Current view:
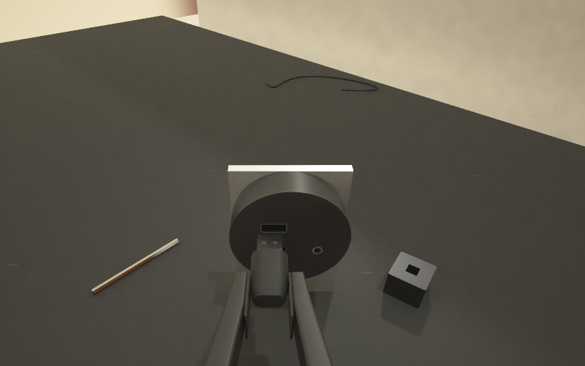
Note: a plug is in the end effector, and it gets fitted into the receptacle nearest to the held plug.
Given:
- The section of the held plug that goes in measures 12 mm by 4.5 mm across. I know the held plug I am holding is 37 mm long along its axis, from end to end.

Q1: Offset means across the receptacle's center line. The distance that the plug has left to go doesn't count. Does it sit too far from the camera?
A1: No.
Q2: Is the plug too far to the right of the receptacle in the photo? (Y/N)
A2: N
